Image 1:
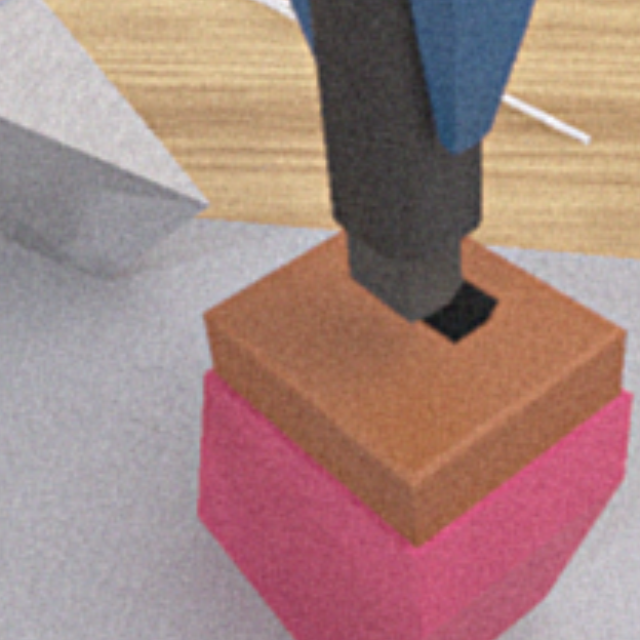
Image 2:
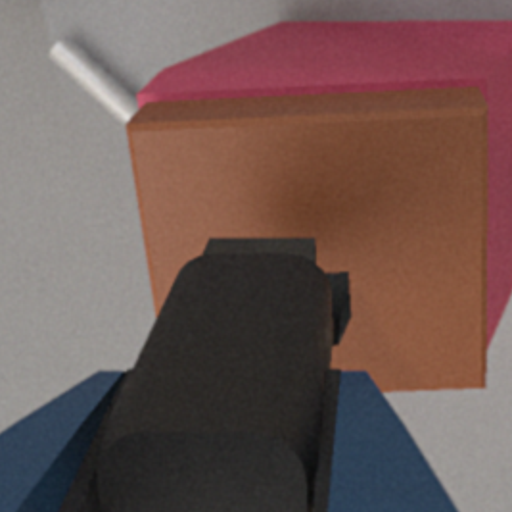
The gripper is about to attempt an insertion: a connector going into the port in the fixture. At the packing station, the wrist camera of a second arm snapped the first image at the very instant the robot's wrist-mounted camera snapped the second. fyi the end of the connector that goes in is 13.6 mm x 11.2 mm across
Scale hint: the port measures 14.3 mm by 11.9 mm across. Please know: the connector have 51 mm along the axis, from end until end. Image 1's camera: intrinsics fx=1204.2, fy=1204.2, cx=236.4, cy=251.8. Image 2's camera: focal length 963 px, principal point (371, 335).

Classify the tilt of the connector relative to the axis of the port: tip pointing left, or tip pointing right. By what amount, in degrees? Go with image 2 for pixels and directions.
0°
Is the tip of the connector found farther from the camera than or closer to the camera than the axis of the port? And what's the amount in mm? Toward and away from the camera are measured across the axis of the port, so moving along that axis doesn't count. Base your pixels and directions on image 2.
Closer, 9.3 mm
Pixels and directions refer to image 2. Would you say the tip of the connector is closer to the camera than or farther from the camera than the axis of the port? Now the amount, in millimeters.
Closer, 9.3 mm
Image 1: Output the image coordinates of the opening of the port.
(449, 303)
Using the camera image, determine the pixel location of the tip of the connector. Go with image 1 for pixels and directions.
(410, 284)
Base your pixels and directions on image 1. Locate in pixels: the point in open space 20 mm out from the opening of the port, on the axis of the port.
(445, 200)
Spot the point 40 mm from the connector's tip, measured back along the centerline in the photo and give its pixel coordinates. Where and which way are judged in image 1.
(395, 37)
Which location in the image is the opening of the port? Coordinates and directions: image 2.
(302, 311)
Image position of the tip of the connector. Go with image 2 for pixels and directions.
(264, 277)
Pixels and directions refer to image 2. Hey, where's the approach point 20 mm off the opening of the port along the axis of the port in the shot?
(292, 375)
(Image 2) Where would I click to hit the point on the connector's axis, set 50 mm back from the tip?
(205, 506)
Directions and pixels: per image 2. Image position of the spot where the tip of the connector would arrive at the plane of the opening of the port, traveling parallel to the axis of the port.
(273, 244)
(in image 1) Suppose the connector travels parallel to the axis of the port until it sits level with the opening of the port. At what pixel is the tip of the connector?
(414, 348)
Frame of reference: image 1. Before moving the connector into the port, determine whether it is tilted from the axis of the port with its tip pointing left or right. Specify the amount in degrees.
0°
